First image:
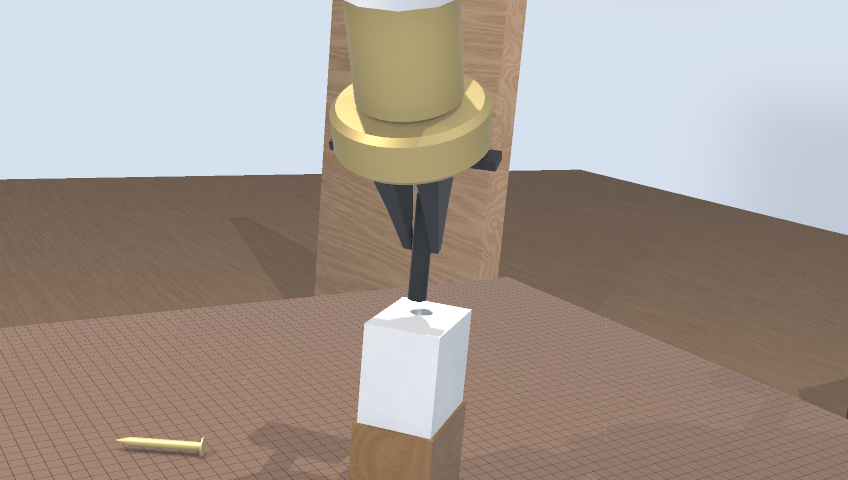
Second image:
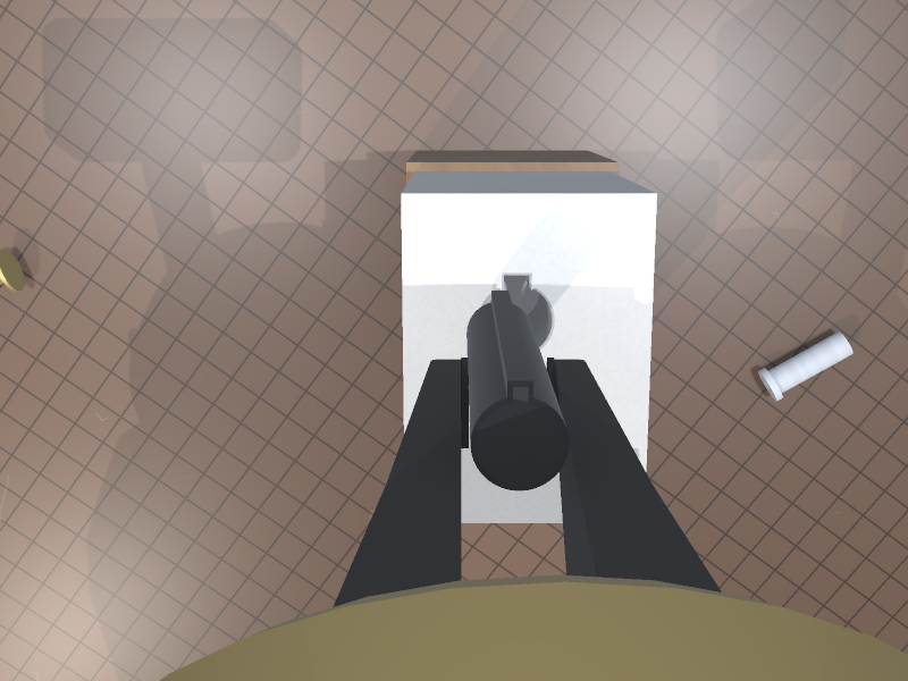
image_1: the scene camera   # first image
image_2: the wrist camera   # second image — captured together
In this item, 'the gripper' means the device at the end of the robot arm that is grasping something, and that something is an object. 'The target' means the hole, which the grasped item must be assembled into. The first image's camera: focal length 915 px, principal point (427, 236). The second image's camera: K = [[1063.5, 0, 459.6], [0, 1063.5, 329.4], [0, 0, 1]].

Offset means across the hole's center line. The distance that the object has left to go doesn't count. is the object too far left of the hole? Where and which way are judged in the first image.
yes
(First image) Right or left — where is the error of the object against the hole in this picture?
Left
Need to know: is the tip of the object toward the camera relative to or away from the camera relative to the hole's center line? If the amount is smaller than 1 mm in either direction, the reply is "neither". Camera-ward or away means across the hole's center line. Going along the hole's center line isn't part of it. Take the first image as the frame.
neither
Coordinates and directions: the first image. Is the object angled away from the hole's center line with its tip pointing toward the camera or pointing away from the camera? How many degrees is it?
toward, 1°
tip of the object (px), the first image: (417, 299)
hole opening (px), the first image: (421, 312)
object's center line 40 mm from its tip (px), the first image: (423, 231)
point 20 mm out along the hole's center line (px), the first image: (424, 278)
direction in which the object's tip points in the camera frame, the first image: [-0.09, 0.97, 0.21]
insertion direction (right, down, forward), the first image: [-0.09, 0.97, 0.22]
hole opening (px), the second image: (516, 321)
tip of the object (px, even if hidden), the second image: (499, 332)
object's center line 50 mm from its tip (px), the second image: (514, 416)
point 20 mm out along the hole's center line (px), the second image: (523, 347)
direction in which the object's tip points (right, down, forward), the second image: [0.00, -0.20, 0.98]
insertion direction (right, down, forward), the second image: [0.00, -0.21, 0.98]
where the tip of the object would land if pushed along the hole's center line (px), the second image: (497, 324)
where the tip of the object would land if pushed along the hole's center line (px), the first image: (416, 311)
